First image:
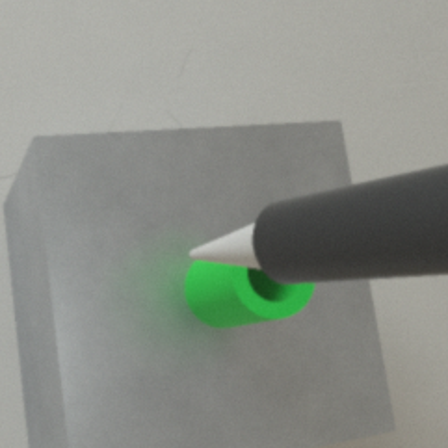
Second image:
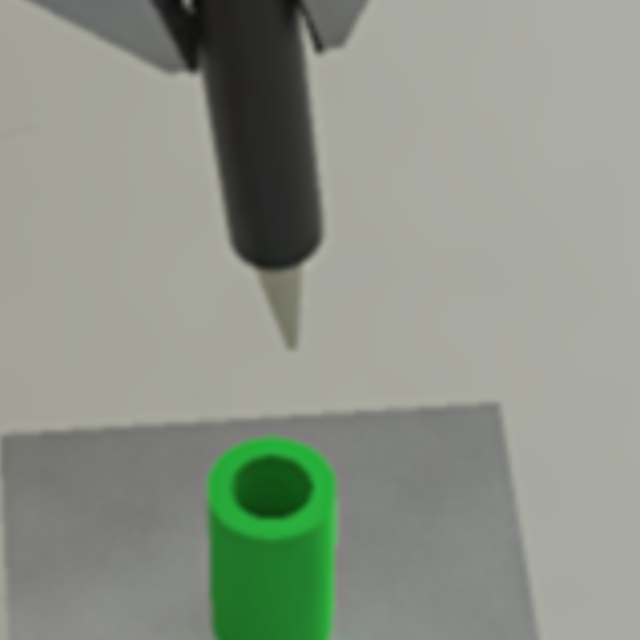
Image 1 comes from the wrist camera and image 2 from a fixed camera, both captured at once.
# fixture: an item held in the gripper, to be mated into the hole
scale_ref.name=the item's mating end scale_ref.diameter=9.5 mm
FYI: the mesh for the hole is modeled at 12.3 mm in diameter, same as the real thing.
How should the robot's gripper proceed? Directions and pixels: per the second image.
Swing the item's back end 4° right and 11° away from the camera, pivoting on its leading end. Shift the item 2.9 mm left and 20.3 mm toward the camera. Then guide it straight in.
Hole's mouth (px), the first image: (274, 272)
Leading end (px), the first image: (194, 254)
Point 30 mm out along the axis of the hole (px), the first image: (341, 252)
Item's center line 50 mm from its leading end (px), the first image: (366, 230)
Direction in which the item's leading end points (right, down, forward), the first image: [-0.51, 0.12, 0.85]
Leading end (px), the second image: (292, 345)
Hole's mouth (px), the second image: (271, 487)
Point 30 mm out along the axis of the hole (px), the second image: (271, 350)
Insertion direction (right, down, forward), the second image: [-0.01, 0.53, 0.85]
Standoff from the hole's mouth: 8.5 mm
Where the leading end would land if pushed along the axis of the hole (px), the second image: (291, 383)
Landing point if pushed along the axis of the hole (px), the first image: (181, 260)
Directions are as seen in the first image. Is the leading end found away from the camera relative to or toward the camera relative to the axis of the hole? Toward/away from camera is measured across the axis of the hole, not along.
Toward
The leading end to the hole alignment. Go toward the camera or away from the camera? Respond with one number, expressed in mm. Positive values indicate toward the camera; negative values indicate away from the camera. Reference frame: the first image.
-18.4
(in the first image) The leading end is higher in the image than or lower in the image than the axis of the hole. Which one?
Higher
